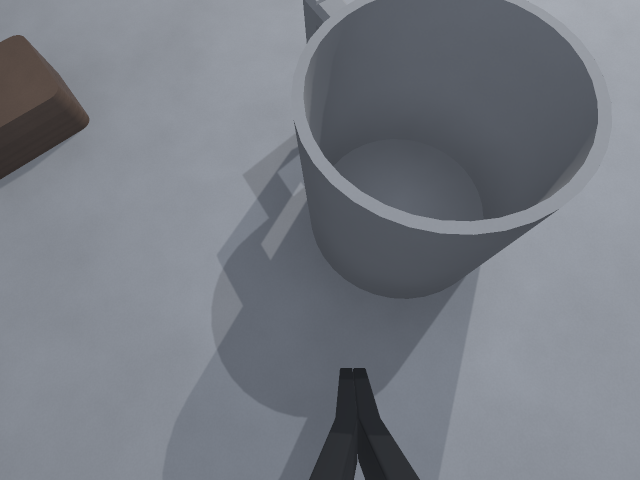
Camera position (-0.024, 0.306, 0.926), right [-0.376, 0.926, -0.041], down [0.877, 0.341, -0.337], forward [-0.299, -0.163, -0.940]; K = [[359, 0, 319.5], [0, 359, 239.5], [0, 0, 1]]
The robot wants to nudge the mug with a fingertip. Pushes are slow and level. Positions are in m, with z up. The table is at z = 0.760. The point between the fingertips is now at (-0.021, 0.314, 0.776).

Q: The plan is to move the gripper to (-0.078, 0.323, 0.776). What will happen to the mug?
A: It slides, and turns counterclockwise by about 10° (seen from above).

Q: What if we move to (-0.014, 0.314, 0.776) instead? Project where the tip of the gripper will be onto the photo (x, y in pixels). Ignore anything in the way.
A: (347, 403)
